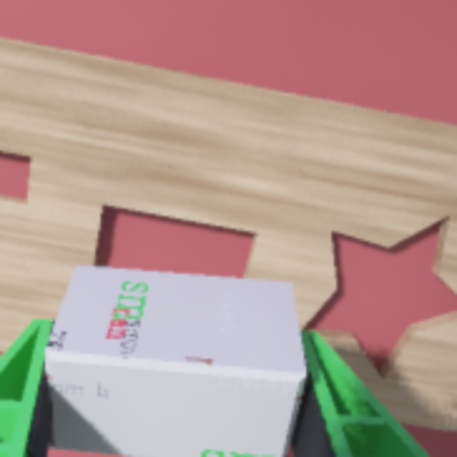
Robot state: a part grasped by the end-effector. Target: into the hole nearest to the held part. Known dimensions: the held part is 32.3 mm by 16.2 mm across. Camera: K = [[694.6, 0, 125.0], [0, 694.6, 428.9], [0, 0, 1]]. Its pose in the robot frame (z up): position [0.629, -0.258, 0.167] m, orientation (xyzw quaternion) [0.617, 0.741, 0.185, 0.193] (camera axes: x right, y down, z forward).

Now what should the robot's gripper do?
Swing the part's back end 3 degrees to the right and 8 degrees nearer to the camera, pivoting on its leading end. Turn it 7 degrees clockwise, as seen from its back end. Move the part 1.0 mm to the left and 3.9 mm further from the camera. Then guide it straight in.
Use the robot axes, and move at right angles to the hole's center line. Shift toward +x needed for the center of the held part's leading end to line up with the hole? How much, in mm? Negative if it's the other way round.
+4.0
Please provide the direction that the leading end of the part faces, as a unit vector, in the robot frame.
[-0.15, 0.03, -0.99]
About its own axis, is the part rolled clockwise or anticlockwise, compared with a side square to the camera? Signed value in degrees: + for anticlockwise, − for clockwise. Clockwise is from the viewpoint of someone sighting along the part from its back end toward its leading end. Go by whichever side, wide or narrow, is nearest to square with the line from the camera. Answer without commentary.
0
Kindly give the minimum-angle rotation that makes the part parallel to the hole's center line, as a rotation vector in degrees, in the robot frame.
[-2, -9, 0]
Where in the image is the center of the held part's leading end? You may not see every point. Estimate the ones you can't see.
[178, 318]
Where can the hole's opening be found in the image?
[172, 258]
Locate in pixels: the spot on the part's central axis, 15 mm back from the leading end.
[173, 371]
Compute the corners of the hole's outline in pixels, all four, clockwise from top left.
[102, 204], [258, 233], [238, 309], [90, 282]
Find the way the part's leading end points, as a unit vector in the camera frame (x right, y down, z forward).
[0.11, -0.63, 0.77]
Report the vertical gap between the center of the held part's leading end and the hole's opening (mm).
44.3
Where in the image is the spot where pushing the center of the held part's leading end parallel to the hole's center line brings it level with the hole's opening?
[177, 240]
